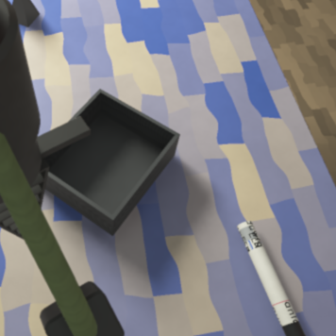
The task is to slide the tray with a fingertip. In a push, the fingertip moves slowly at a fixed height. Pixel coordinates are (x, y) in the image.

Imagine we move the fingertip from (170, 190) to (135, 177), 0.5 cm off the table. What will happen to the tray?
It slides along with almost no turn.
